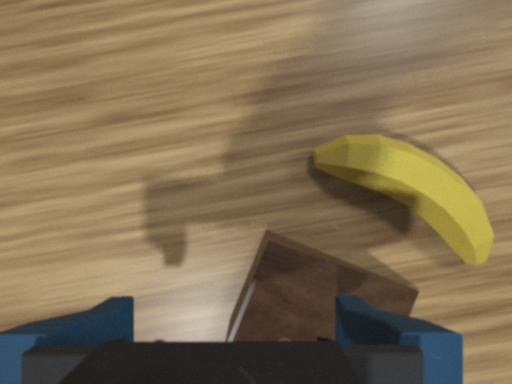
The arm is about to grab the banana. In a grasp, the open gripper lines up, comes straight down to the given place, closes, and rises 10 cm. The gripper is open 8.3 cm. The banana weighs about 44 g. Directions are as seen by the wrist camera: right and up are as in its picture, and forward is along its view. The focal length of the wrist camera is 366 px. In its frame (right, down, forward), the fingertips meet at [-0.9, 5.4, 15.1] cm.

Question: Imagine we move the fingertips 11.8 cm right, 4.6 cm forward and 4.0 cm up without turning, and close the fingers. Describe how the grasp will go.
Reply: It's held firmly, and lifts cleanly.

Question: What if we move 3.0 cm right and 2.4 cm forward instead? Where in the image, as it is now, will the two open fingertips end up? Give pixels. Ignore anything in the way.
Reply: [212, 305] and [385, 304]

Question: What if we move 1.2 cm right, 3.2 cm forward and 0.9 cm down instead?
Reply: [178, 318] and [345, 317]
